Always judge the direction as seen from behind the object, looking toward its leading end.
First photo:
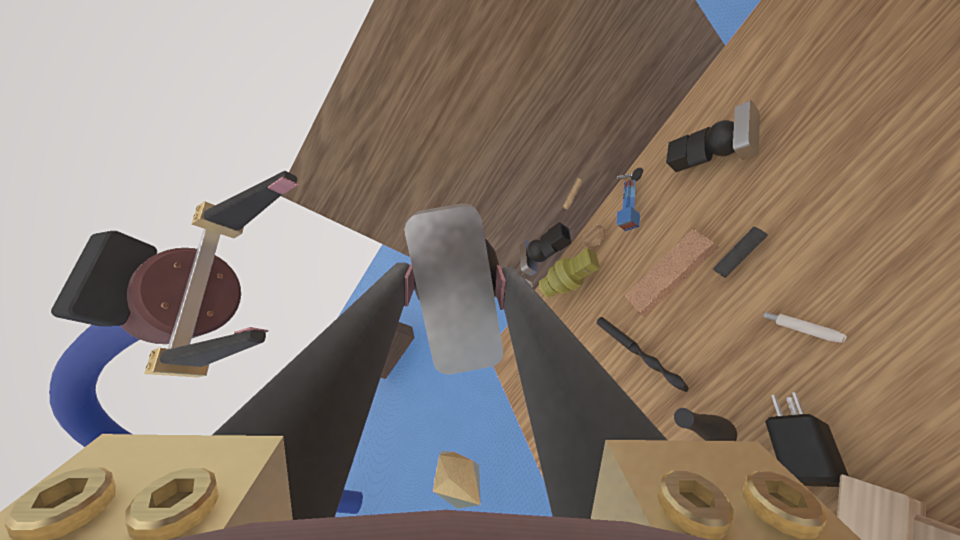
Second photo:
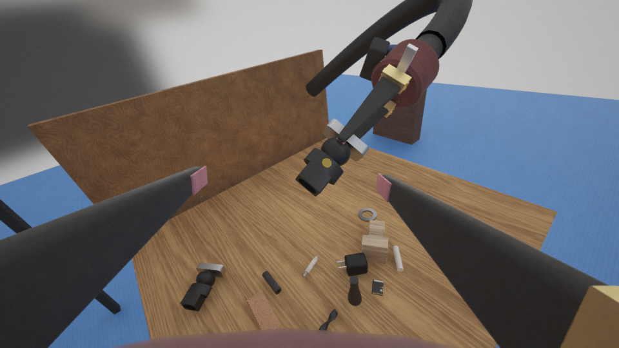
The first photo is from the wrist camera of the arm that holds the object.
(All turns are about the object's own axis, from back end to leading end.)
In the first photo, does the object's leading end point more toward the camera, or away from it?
Away
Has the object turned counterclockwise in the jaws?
Yes
